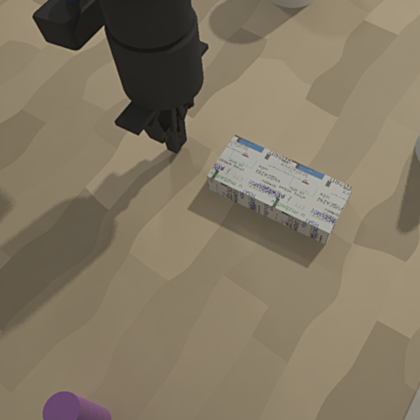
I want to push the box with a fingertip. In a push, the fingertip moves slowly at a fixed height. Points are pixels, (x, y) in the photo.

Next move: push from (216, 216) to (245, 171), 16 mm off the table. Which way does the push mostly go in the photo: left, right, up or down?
up

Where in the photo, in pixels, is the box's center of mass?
(279, 188)

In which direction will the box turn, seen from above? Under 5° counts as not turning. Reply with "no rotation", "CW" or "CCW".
CW
